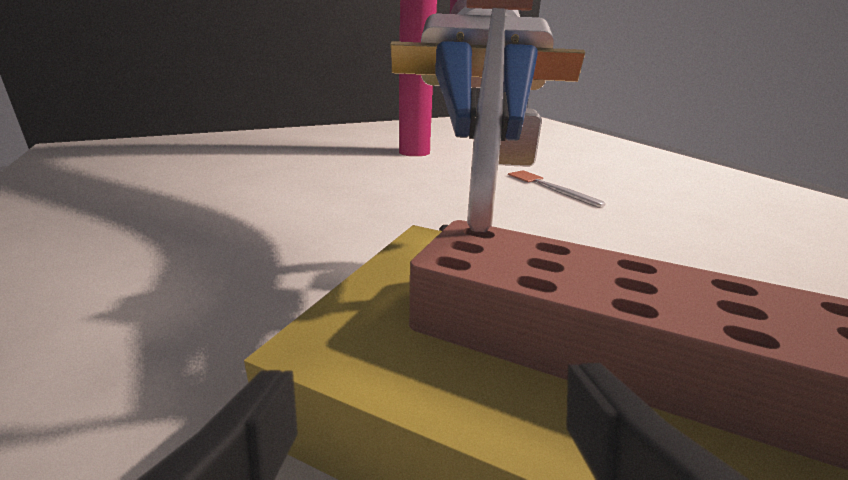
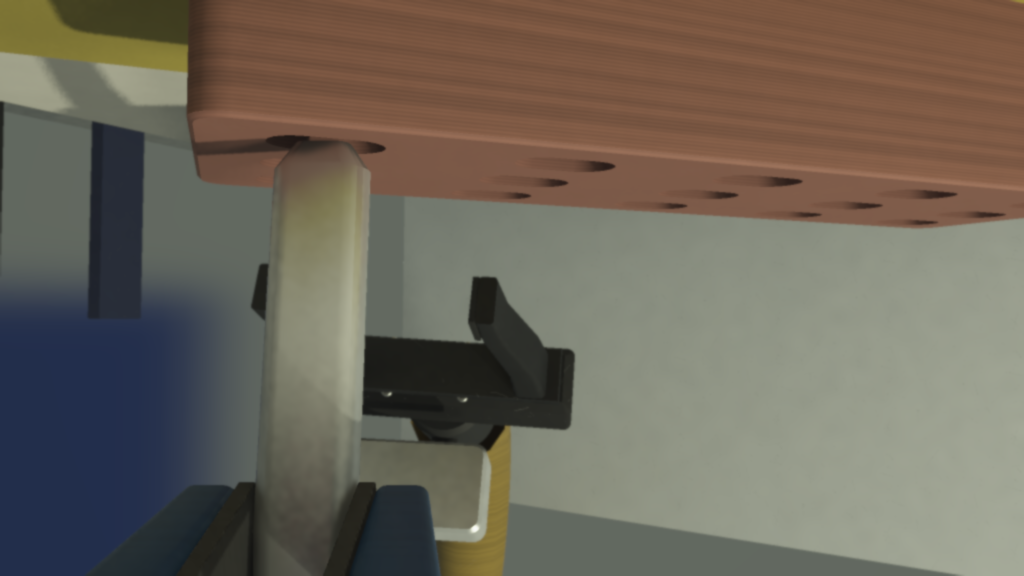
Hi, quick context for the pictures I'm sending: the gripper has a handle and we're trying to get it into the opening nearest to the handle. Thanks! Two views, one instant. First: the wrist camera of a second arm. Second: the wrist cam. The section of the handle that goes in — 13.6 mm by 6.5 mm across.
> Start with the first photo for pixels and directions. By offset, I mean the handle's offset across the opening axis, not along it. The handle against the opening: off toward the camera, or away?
away

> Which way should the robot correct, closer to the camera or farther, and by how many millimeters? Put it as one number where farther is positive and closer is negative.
-2 mm

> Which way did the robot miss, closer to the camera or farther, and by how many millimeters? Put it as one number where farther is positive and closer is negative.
+2 mm

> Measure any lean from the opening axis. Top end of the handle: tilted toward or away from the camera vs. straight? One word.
away

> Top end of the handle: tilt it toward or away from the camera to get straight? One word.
toward

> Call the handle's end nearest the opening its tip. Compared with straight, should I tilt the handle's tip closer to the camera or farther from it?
Farther from the camera.
